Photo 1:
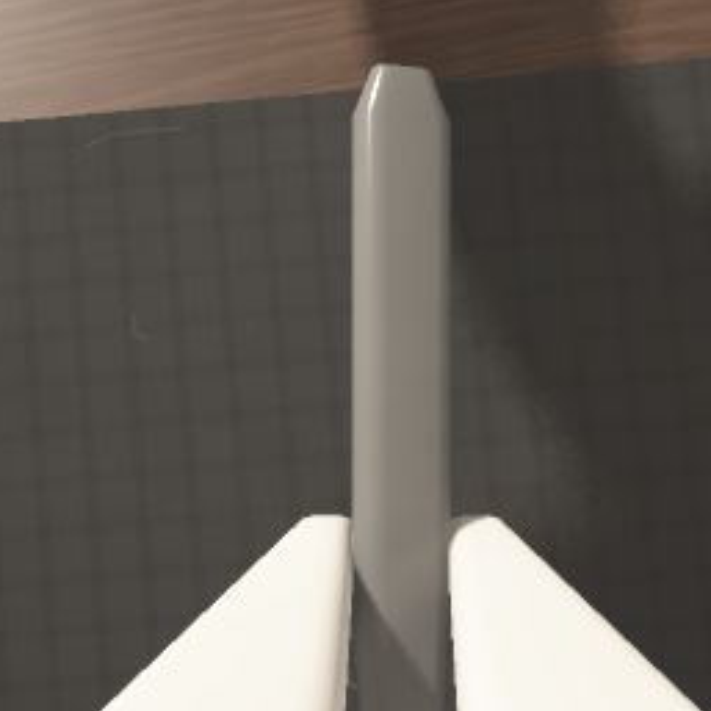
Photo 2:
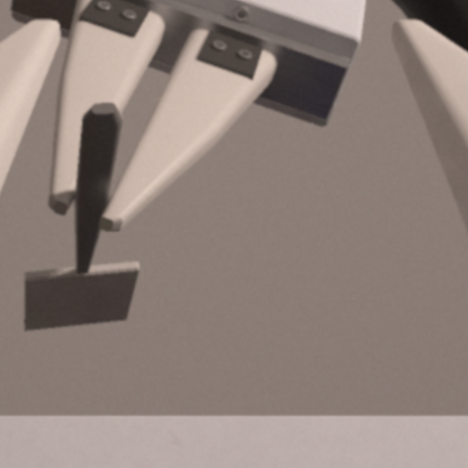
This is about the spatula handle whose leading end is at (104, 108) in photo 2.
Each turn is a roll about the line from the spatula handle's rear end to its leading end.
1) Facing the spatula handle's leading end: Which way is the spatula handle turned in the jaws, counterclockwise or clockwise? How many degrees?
Counterclockwise, 26 deg
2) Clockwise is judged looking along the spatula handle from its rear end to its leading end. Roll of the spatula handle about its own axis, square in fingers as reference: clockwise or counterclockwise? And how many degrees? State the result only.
Clockwise, 26 deg
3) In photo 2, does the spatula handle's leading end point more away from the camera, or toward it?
Toward
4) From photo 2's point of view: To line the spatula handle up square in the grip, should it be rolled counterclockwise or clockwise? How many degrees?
Clockwise, 26 deg
